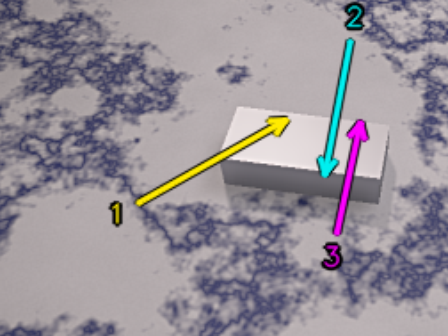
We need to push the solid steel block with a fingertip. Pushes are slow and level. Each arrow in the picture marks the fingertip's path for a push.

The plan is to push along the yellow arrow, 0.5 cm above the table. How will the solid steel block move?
It slides, and turns clockwise by about 30° (seen from above).

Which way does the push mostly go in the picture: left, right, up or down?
right

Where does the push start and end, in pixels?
From (138, 202) to (285, 120)
